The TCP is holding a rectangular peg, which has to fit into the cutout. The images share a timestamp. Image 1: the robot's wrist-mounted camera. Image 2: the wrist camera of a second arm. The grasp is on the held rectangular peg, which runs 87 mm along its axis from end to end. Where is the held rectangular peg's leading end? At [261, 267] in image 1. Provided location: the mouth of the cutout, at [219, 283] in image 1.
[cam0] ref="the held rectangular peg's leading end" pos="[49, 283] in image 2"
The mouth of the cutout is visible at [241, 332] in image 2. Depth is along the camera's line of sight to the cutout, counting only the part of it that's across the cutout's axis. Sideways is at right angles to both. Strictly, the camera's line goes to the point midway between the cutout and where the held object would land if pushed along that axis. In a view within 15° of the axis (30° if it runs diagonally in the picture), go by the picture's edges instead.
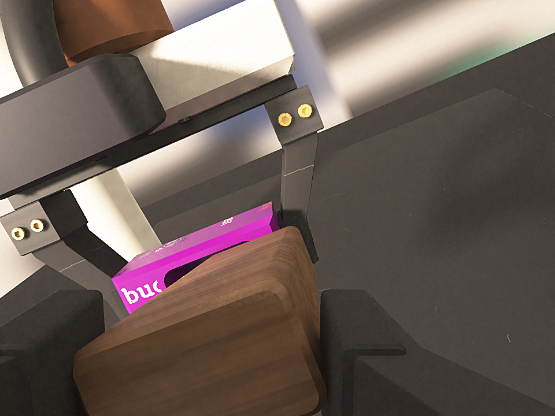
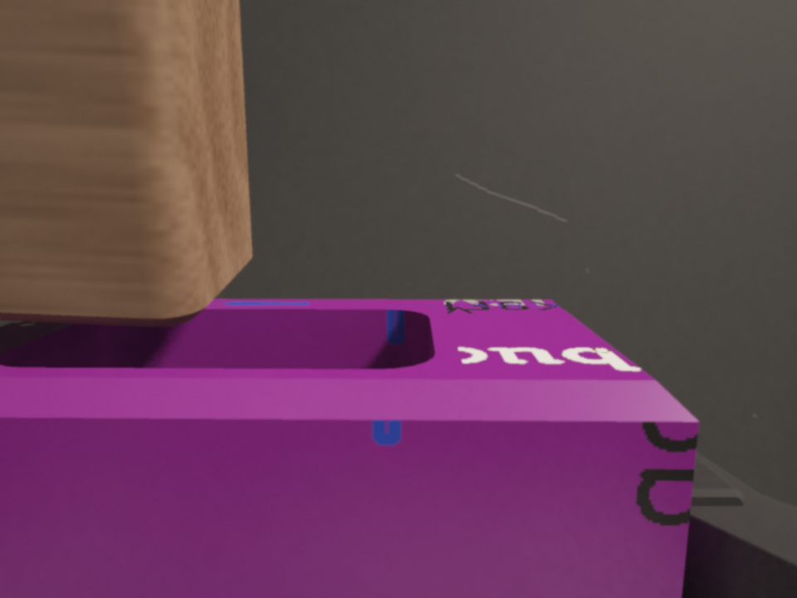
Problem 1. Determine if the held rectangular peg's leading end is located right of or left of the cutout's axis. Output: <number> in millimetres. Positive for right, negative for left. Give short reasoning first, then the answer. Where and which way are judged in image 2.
Leading end at [49, 283], cutout at [241, 332]
Gap along the axis ≈ 5.2 mm
Pushed straight in, it lands at [55, 335]
Its miss has a component of 185.8 px left
Scale that way ≈ 11.13 px/mm
Offset = 185.8 / 11.13 = 16.7 mm
=> -16.7

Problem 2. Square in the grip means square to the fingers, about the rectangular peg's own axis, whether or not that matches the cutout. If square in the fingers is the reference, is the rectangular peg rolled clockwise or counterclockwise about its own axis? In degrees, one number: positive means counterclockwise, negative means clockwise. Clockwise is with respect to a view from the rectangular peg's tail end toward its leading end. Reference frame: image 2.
22

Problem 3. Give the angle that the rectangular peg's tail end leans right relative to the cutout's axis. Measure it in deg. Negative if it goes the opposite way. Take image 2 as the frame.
-2

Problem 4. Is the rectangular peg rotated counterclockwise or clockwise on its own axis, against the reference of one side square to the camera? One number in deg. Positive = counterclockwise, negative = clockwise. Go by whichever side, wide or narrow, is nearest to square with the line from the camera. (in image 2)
-33

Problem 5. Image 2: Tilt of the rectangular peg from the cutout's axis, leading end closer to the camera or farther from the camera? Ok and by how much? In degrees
10° farther

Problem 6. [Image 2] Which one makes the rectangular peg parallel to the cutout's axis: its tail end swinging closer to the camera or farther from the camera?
Farther

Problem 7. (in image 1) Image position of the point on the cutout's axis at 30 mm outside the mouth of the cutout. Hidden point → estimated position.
[207, 320]

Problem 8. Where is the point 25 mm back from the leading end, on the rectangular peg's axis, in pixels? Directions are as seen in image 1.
[252, 283]

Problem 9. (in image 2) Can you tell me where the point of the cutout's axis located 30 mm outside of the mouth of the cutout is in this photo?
[224, 6]

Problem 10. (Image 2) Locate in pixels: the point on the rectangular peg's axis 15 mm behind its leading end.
[19, 118]

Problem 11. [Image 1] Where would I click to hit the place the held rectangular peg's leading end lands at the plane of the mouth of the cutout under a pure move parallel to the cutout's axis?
[261, 262]

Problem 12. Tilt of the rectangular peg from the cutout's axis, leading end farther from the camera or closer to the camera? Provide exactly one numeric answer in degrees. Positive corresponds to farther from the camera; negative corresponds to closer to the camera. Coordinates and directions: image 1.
7

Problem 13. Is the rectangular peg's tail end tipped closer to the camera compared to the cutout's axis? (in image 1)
Yes
